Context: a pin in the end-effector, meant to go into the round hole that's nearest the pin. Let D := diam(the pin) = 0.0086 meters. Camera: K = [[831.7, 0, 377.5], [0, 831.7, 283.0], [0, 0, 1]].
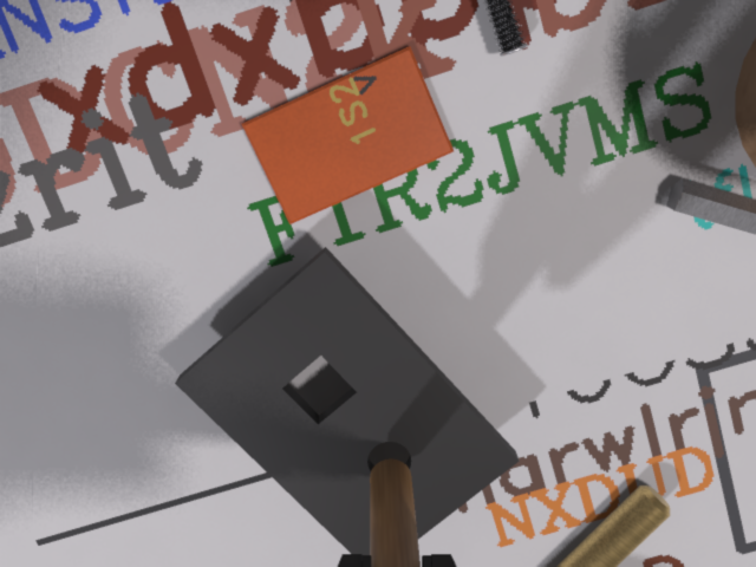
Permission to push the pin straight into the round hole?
Yes. It's lined up and straight, so slide it straight in.

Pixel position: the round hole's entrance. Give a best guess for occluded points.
[389, 461]

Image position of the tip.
[390, 475]

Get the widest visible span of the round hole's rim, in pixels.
44

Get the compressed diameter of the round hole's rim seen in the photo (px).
39

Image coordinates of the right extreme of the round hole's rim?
[411, 460]

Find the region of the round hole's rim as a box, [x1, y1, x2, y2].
[367, 441, 411, 481]

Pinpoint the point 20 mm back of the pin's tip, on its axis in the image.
[393, 528]

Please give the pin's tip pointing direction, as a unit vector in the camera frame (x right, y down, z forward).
[-0.01, -0.27, 0.96]

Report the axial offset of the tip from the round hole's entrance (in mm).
6.2

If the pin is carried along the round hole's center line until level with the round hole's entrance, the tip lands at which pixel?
[389, 460]

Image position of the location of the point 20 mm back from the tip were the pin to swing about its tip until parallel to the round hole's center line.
[393, 528]
